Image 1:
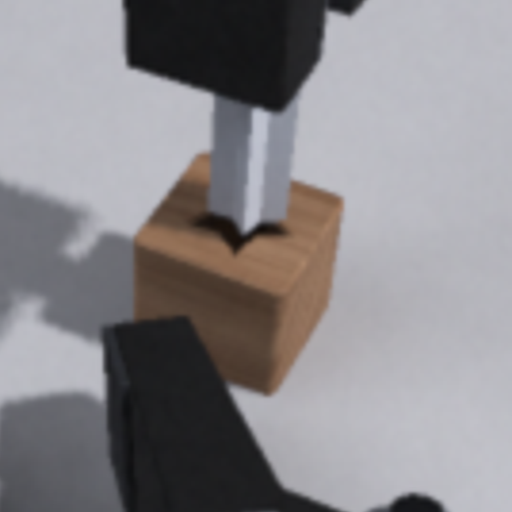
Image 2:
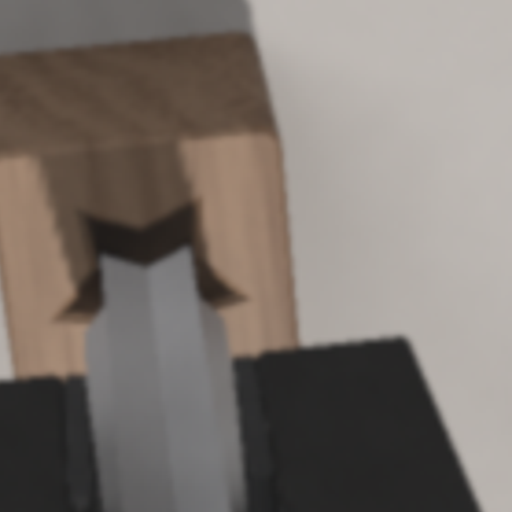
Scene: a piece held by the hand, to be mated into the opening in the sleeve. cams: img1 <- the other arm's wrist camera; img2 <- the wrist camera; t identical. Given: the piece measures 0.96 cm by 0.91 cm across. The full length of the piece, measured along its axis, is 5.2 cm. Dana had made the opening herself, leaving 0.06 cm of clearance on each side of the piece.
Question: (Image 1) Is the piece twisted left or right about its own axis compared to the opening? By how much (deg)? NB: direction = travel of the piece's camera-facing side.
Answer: 0.0 degrees
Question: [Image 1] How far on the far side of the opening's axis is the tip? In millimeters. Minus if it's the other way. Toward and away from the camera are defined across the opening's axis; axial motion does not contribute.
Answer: -0.3
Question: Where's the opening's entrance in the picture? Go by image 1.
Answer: (240, 217)
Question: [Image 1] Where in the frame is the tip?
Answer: (248, 207)
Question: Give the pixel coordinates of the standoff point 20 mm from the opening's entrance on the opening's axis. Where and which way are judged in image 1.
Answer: (250, 82)
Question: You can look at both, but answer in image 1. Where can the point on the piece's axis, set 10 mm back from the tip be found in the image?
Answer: (253, 141)
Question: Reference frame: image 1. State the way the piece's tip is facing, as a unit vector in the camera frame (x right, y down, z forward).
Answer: [0.00, 0.65, 0.76]
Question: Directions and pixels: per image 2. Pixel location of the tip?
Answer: (151, 305)
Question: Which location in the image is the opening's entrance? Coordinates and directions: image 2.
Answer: (148, 280)
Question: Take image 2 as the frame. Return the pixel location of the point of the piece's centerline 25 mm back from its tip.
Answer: (173, 487)
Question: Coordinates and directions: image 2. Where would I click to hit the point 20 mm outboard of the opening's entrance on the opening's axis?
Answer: (164, 418)
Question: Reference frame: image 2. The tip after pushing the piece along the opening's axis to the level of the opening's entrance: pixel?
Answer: (150, 292)
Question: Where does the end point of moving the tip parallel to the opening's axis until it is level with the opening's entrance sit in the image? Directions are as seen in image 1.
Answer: (247, 219)
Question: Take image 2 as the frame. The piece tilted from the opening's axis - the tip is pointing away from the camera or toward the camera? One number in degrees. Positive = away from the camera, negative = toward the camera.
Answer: 0.0
